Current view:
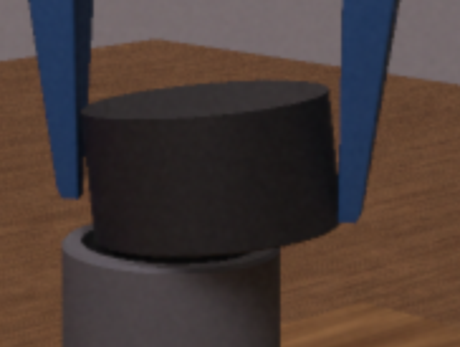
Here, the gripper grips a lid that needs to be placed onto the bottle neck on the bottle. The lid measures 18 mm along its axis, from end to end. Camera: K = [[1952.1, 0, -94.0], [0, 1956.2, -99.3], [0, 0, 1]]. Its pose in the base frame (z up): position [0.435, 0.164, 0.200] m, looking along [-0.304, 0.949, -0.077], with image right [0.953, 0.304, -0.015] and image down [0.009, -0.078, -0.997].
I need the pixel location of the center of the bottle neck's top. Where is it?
(169, 240)
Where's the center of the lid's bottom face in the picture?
(217, 229)
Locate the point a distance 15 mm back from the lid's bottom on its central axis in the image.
(205, 117)
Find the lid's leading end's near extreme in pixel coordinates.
(218, 255)
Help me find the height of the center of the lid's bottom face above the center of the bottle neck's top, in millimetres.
1.9 mm
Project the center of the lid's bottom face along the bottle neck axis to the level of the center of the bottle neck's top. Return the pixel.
(217, 243)
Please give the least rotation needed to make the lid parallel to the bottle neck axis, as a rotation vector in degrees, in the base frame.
[2, 6, 0]
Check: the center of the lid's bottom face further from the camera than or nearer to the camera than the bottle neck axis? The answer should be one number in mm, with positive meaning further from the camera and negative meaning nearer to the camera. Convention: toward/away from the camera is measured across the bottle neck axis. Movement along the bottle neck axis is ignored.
-1.0
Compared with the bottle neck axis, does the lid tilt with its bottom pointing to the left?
No
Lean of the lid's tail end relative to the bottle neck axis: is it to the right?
No
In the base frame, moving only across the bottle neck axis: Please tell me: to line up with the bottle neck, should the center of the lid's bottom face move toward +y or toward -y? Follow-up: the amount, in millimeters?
0.0 mm
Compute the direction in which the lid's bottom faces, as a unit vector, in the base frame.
[0.11, -0.03, -0.99]
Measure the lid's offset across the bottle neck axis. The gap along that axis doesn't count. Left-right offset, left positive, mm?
-6.3 mm
